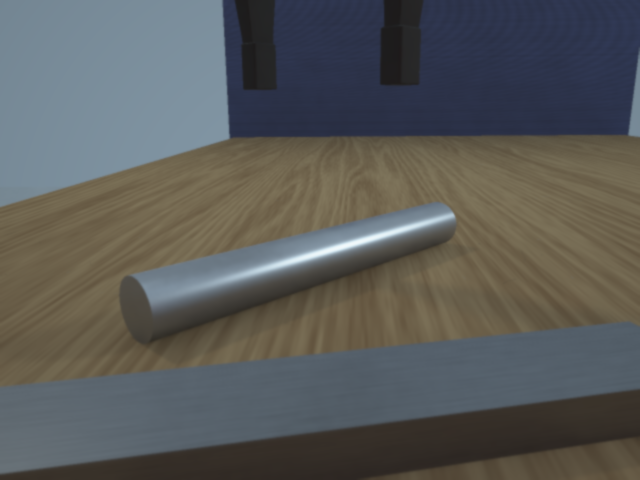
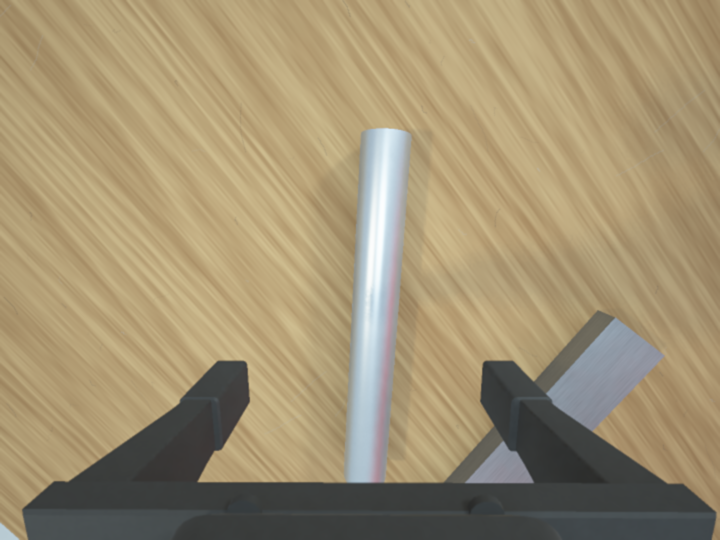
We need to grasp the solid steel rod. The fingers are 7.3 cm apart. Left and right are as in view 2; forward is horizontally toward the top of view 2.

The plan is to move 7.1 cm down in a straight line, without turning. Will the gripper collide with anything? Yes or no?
No
